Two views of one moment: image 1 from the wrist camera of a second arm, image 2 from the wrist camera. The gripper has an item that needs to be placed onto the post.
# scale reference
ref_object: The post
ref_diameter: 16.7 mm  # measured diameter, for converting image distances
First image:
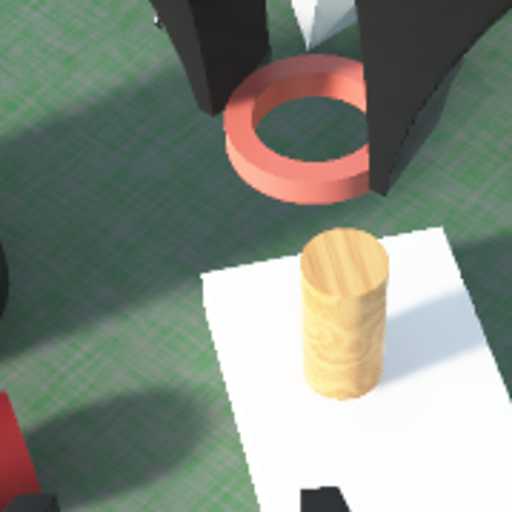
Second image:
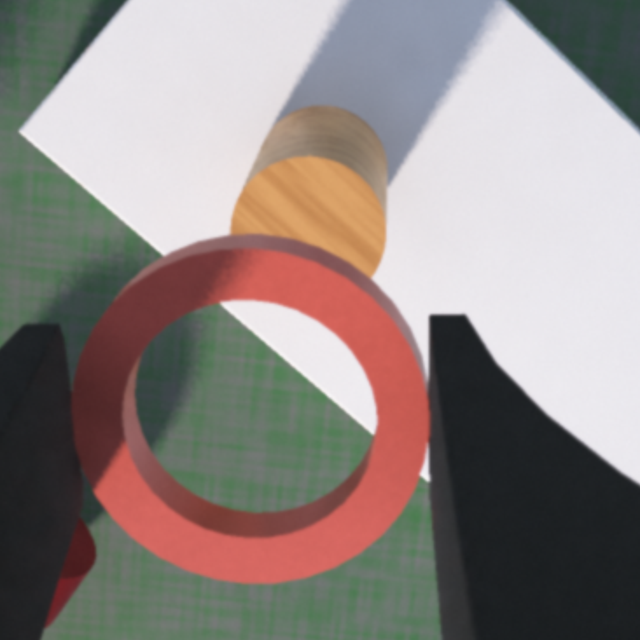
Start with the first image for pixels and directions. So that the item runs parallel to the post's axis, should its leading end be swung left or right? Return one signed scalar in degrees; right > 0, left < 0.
-1
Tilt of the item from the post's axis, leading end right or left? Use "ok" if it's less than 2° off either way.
ok
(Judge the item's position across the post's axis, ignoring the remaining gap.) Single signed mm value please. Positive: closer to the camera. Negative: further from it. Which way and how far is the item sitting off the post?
3.6
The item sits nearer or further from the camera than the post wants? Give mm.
Nearer, 3.6 mm.
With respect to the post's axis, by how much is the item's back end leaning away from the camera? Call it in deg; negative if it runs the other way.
1
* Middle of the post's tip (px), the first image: (344, 262)
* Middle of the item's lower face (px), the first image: (315, 140)
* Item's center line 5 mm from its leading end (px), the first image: (315, 117)
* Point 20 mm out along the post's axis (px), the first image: (346, 186)
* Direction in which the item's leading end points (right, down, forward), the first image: [0.02, 0.52, 0.85]
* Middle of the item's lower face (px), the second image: (256, 401)
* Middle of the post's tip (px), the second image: (308, 233)
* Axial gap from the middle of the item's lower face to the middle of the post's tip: 34.3 mm
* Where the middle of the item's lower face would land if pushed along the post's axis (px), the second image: (285, 286)
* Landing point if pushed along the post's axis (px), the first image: (315, 276)
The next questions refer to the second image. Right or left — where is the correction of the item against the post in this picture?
Right
